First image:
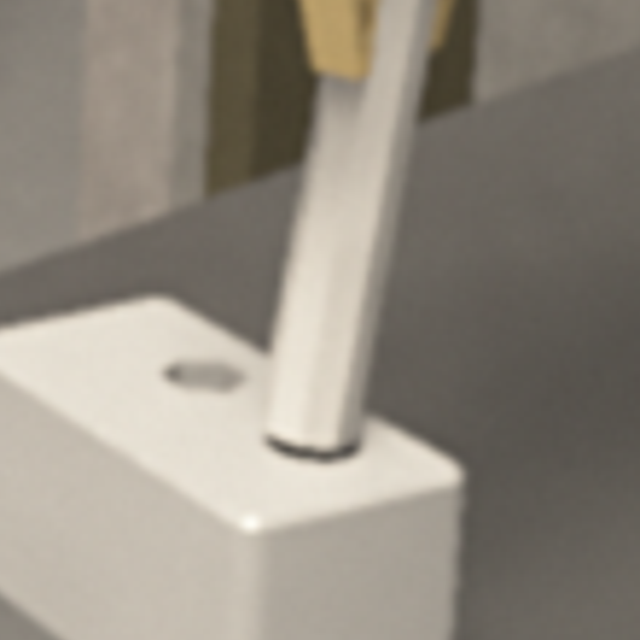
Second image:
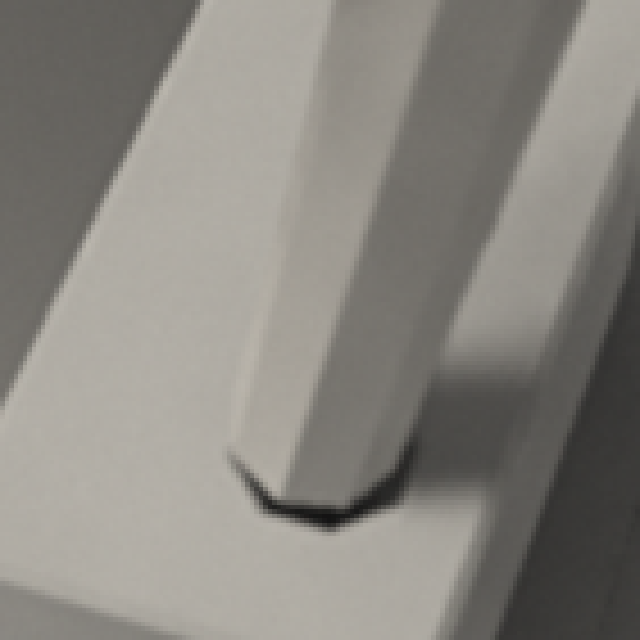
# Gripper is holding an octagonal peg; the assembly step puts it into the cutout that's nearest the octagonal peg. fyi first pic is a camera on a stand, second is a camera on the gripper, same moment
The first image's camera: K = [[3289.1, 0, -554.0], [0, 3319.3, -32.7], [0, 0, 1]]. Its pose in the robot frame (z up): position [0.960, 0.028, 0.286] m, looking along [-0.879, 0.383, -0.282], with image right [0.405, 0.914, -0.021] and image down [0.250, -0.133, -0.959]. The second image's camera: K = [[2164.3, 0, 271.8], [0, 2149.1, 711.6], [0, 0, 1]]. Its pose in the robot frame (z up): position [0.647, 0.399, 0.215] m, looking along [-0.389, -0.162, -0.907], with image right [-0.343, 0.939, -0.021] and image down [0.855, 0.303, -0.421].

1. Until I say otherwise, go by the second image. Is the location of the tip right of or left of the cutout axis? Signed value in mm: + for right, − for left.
-1.2
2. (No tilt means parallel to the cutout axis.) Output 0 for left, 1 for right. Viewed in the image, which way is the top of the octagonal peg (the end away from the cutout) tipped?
1
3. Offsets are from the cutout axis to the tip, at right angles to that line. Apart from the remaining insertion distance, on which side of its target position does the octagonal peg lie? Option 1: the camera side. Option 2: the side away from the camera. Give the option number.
2
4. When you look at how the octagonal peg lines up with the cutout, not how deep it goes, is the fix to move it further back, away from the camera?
No
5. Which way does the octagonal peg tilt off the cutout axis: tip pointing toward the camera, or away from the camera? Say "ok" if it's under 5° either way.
ok
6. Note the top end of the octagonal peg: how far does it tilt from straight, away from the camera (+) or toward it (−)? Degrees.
-2°
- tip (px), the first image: (306, 433)
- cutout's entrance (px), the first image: (314, 441)
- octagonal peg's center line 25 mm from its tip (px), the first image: (332, 291)
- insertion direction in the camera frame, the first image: [0.02, 0.96, 0.28]
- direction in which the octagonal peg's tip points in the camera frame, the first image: [-0.13, 0.97, 0.19]
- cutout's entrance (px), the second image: (326, 450)
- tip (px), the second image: (313, 432)
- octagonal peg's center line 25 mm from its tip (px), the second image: (365, 274)
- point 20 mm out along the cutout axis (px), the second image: (326, 320)
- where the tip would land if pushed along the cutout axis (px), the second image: (313, 441)
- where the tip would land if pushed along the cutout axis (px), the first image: (305, 441)
